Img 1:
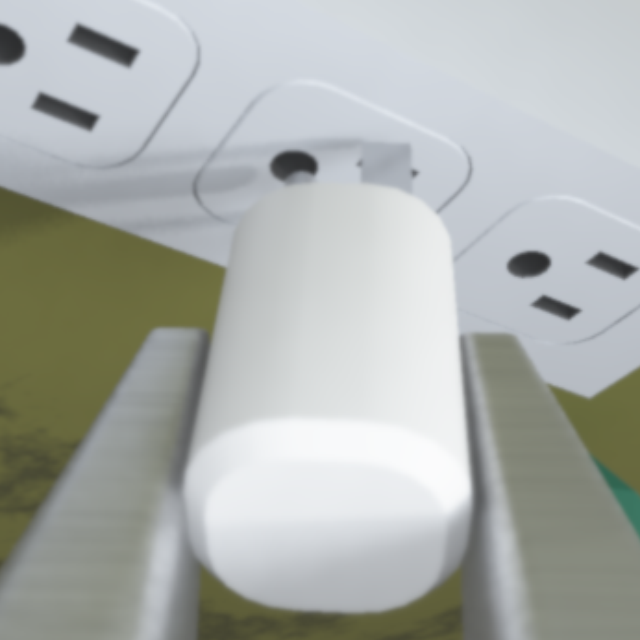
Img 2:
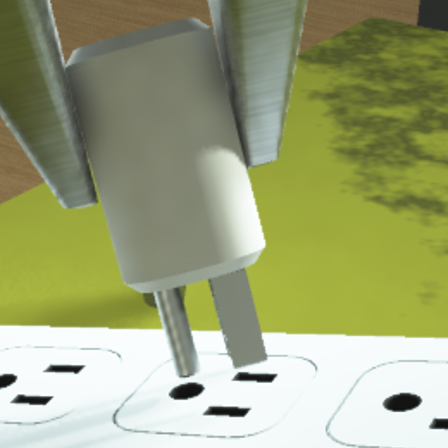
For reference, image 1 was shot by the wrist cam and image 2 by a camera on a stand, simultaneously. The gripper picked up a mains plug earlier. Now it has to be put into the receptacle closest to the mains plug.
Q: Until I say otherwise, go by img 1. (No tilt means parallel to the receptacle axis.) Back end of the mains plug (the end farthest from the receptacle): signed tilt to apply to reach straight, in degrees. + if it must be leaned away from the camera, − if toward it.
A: 15.4°

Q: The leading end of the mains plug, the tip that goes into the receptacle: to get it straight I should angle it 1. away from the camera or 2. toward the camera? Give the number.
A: 2

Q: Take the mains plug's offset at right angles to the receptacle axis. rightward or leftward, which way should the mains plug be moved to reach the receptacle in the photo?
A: leftward

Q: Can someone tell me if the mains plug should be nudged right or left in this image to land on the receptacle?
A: It should be nudged left.

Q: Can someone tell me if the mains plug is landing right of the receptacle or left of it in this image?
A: It's landing right of it.

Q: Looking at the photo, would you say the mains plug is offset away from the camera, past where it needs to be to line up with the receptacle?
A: No

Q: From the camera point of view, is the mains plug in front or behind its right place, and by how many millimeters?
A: In front, 3 mm

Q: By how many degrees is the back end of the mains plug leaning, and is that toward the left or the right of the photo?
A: 2.6°, toward the left.

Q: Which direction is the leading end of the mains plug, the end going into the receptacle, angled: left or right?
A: right

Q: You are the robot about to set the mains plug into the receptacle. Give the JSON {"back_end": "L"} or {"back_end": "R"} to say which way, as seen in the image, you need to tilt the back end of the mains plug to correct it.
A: {"back_end": "R"}

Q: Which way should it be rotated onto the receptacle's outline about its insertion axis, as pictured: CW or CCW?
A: CW

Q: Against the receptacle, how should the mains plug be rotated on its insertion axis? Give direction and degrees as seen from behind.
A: Clockwise 31.6°

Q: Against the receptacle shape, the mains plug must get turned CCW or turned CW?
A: CW
